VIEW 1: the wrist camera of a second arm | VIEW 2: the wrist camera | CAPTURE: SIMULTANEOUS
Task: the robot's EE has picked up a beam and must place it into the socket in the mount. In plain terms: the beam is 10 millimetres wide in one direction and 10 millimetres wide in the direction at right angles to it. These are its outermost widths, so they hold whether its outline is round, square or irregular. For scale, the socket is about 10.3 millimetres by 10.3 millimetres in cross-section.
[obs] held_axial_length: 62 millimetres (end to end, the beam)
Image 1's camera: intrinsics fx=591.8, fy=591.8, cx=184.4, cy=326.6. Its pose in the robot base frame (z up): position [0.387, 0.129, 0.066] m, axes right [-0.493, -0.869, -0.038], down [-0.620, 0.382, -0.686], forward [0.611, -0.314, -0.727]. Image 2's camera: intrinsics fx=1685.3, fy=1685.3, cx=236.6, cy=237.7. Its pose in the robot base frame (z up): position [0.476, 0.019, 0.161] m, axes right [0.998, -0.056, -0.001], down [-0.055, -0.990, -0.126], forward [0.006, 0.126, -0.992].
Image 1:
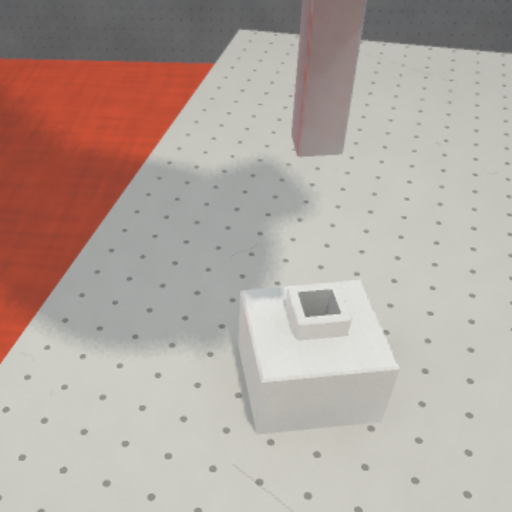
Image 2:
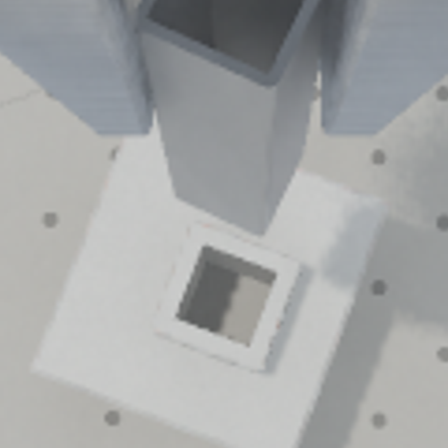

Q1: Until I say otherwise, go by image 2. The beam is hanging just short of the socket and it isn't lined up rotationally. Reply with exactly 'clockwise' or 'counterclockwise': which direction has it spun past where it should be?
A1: clockwise
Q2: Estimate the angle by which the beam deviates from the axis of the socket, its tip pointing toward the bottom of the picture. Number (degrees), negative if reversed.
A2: 1
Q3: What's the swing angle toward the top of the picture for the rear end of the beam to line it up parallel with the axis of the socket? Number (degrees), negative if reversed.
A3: -1
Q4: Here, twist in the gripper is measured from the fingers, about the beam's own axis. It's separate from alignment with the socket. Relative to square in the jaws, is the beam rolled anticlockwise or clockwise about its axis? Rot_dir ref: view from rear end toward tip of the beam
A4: clockwise
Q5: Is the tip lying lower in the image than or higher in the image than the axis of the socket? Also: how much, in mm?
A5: higher, 7.4 mm
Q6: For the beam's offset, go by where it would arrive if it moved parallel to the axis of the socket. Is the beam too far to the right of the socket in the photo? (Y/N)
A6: Y
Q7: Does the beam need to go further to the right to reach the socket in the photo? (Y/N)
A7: N
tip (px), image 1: (316, 143)
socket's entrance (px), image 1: (319, 302)
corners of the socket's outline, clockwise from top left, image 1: (297, 292), (332, 289), (341, 313), (305, 317)
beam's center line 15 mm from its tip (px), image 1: (324, 77)
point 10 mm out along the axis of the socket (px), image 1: (323, 276)
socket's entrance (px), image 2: (226, 295)
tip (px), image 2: (238, 172)
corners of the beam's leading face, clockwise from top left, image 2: (214, 106), (306, 148), (263, 239), (171, 196)
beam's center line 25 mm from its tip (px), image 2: (238, 117)
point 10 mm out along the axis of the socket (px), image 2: (225, 287)
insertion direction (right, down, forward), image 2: [0.00, 0.13, 0.99]
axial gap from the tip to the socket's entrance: 51.6 mm
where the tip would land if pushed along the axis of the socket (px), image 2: (238, 238)
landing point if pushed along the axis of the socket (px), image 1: (294, 308)
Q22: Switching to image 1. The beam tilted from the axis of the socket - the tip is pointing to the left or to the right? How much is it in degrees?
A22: right, 1°
